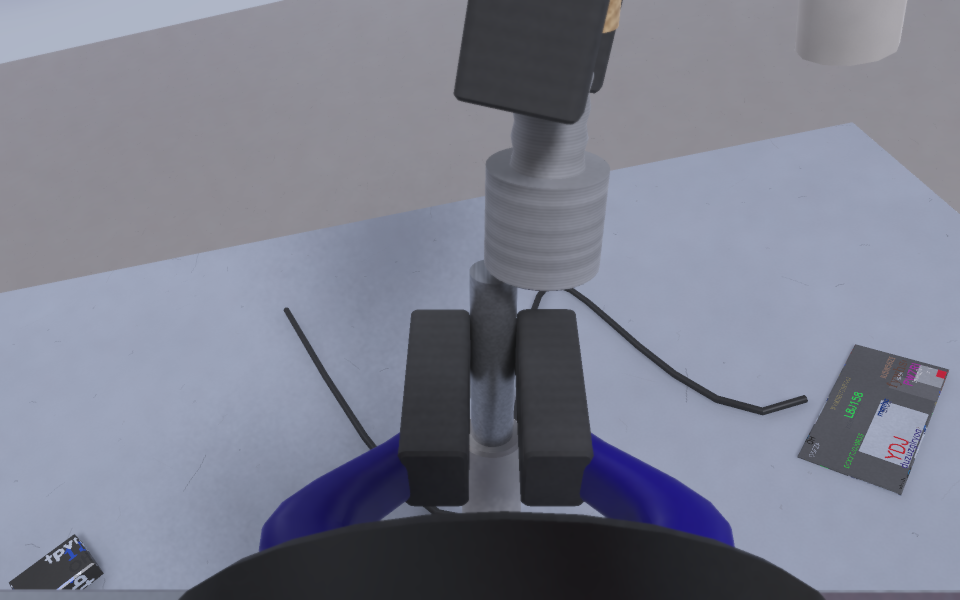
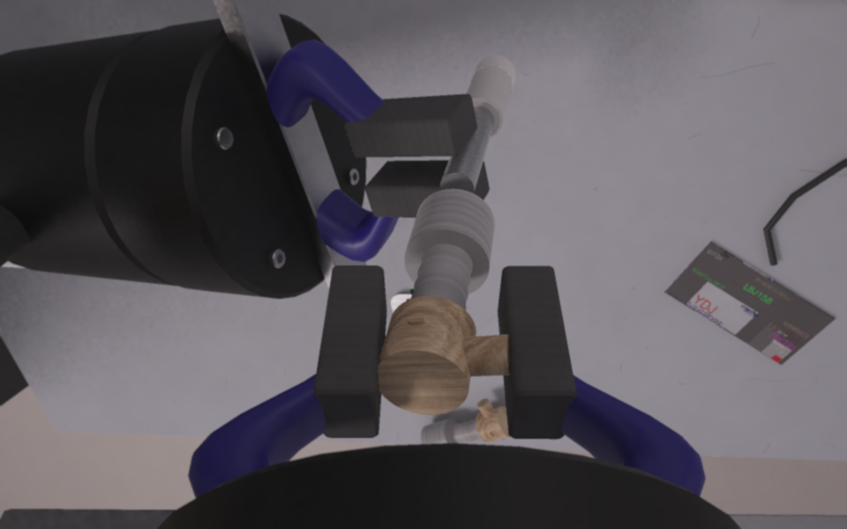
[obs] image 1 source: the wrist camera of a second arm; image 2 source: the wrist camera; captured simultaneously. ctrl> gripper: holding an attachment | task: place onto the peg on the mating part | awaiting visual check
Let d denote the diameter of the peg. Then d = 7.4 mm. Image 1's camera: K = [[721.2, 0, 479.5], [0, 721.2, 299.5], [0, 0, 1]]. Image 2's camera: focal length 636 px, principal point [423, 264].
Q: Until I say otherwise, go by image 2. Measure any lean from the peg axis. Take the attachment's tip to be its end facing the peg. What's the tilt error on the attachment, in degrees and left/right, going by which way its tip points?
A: 3° left
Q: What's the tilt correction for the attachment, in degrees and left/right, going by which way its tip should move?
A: 3° right
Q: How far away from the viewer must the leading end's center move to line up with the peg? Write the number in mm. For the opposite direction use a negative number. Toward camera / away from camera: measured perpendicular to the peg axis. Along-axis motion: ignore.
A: -7
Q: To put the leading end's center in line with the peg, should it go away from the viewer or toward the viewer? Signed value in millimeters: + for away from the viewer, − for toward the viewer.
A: -7
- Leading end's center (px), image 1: [541, 263]
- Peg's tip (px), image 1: [493, 271]
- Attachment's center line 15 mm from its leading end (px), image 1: [547, 167]
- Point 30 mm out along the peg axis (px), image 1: [495, 72]
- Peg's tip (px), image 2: [457, 188]
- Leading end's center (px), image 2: [455, 221]
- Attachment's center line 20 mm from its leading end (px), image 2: [443, 279]
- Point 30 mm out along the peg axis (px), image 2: [427, 275]
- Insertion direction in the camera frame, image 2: [0.21, -0.61, 0.77]
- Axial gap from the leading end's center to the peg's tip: 2 mm
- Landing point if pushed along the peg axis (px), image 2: [457, 216]
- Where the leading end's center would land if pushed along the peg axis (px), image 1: [540, 275]
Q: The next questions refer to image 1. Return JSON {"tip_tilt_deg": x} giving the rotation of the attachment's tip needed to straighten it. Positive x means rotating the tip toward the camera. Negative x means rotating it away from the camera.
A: {"tip_tilt_deg": -3}
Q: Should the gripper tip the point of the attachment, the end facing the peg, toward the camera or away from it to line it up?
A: Away from it
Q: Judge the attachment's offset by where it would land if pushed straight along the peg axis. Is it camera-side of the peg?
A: Yes.
